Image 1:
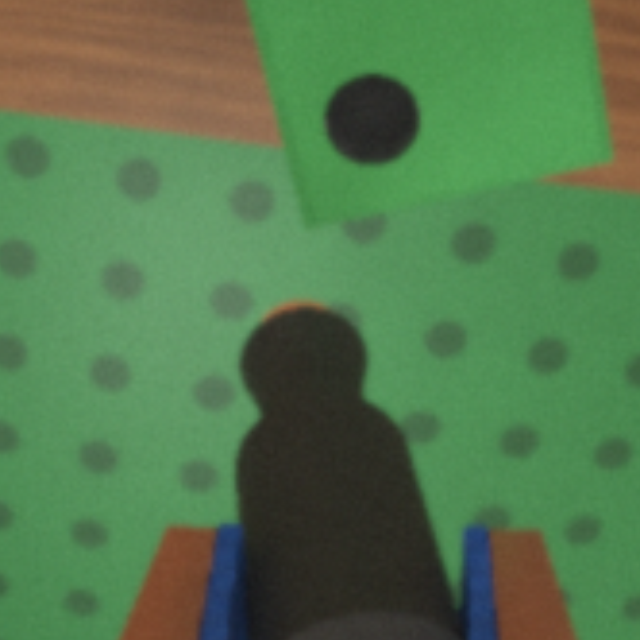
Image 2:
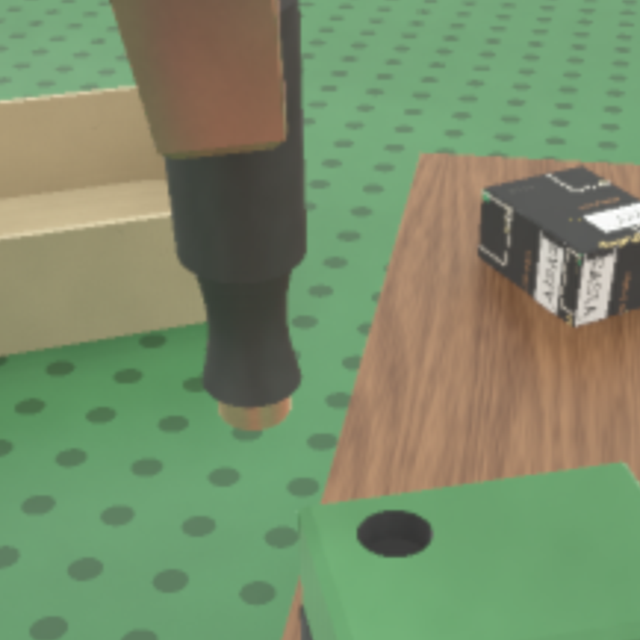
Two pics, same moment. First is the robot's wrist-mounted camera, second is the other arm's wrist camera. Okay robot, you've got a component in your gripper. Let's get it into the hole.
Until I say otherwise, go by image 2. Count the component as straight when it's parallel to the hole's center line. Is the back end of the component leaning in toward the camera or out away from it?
toward

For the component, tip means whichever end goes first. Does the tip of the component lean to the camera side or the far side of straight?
It leans to the far side, by 5°.

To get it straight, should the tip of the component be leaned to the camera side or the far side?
Lean it 5° to the camera side.

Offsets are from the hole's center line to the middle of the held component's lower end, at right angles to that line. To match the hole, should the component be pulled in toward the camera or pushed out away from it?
Pulled in

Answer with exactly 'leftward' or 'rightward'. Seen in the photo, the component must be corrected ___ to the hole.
rightward
